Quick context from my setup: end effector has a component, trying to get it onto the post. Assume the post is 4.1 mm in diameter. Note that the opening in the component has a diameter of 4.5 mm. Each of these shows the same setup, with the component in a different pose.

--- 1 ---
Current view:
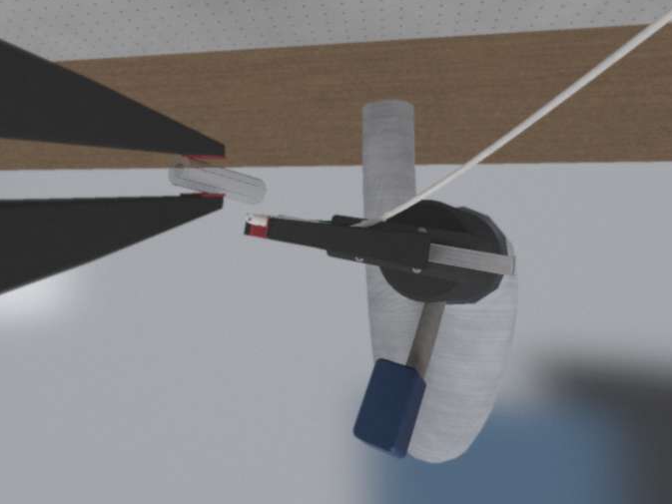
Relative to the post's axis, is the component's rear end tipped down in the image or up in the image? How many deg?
2 deg up

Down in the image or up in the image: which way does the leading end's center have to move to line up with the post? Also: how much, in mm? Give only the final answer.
9.8 mm down

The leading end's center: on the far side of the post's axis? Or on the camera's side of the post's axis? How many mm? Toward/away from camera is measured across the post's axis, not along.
0.8 mm to the camera's side

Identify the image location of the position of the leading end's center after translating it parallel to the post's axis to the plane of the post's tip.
(256, 192)

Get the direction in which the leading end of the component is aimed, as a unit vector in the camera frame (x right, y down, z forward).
[0.60, 0.19, 0.77]

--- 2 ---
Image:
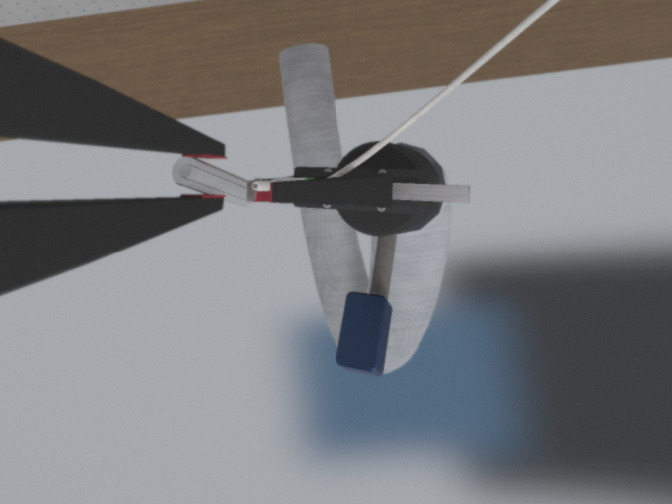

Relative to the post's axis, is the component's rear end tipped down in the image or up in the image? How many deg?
12 deg up

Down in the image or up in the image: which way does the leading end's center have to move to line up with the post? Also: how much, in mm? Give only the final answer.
2.9 mm up

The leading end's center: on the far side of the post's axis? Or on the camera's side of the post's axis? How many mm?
0.5 mm to the far side

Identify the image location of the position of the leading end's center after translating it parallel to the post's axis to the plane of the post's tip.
(253, 193)

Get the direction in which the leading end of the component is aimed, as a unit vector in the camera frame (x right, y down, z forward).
[0.44, 0.21, 0.87]
